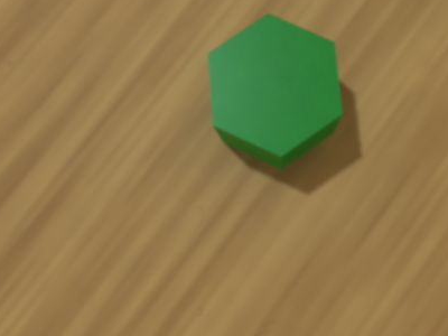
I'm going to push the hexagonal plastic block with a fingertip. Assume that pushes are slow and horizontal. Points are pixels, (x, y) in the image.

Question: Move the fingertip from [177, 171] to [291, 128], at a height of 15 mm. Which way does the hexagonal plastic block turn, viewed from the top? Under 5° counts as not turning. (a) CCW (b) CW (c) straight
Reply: a
